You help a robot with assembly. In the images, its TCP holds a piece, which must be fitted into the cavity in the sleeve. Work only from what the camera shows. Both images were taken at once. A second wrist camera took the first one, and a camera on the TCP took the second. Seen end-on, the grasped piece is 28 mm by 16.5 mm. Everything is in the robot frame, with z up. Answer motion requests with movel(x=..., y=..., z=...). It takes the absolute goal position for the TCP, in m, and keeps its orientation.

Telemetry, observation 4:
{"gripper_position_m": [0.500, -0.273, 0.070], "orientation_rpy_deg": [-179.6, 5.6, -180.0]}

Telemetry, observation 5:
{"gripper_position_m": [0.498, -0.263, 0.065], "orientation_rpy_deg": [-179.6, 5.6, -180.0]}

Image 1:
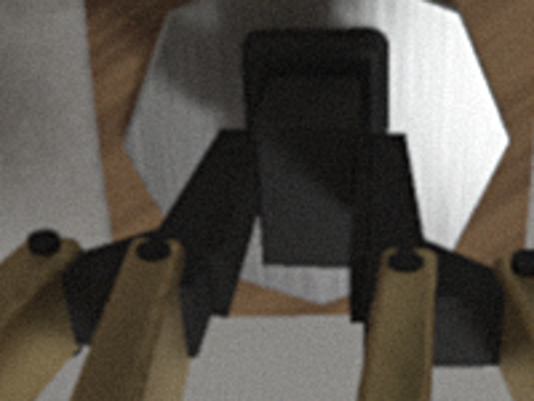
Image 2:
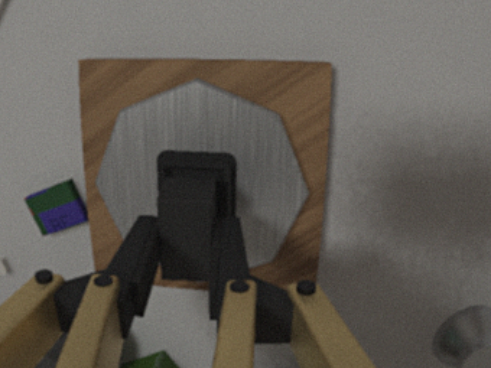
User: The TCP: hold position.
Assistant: movel(x=0.498, y=-0.263, z=0.065)

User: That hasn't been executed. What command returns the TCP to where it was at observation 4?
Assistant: movel(x=0.500, y=-0.273, z=0.070)

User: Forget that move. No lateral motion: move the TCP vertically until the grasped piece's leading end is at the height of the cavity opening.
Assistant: movel(x=0.498, y=-0.263, z=0.061)
